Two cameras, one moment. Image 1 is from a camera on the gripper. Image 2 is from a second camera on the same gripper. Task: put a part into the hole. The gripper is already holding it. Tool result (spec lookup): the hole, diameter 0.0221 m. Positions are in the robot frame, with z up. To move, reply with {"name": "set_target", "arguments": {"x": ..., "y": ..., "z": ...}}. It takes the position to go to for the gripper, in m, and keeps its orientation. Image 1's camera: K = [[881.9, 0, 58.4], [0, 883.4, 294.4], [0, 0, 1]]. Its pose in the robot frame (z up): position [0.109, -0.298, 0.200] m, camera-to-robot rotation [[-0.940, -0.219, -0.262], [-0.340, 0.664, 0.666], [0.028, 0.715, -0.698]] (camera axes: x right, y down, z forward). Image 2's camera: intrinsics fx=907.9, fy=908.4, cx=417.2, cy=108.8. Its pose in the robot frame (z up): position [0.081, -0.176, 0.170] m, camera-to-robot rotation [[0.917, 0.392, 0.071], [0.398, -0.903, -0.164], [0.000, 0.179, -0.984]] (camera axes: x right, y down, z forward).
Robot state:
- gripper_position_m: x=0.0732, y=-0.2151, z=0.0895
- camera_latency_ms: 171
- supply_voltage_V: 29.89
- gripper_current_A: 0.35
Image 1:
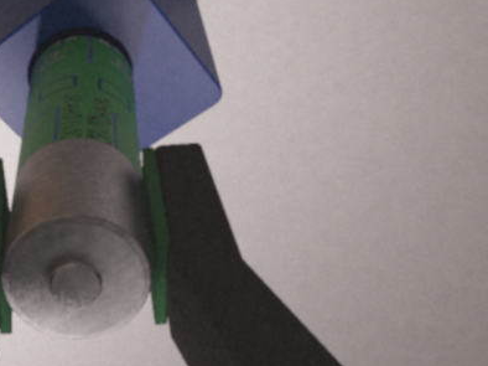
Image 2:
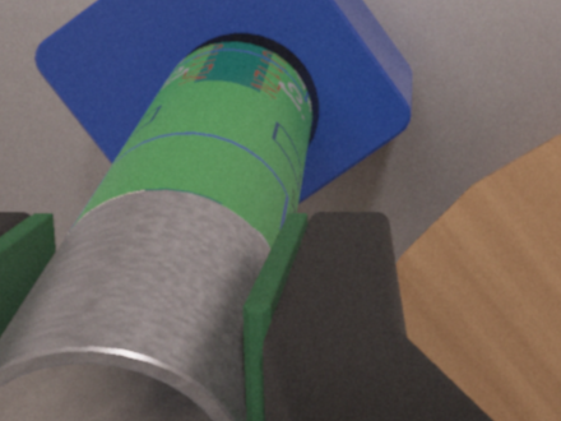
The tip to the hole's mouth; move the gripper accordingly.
{"name": "set_target", "arguments": {"x": 0.0734, "y": -0.2151, "z": 0.0856}}
